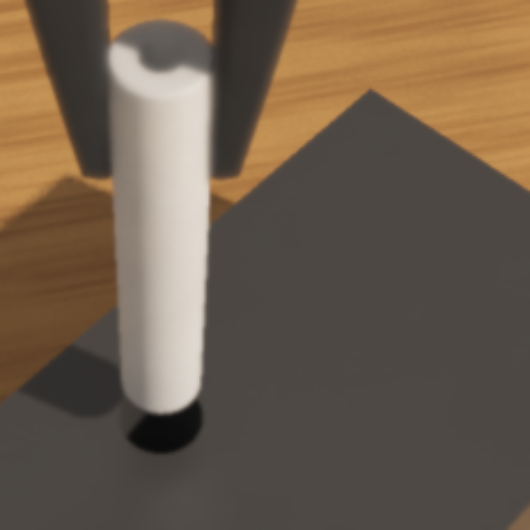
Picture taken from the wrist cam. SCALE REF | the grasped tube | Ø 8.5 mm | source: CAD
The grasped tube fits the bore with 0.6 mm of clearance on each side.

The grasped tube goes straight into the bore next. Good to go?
Yes. It's lined up and straight, so guide it straight in.
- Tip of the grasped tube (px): (160, 379)
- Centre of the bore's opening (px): (160, 417)
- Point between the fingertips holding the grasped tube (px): (160, 149)
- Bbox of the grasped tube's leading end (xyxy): [122, 347, 199, 412]
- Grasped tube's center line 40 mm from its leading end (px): (161, 119)
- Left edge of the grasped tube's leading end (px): (122, 379)
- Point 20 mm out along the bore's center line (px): (160, 316)
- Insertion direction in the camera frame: [0.00, 0.49, 0.87]
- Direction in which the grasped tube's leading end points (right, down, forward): [0.00, 0.49, 0.87]
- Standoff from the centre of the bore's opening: 8.4 mm
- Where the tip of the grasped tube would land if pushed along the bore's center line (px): (160, 418)
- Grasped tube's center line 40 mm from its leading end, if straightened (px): (161, 119)
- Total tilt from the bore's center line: 0 degrees
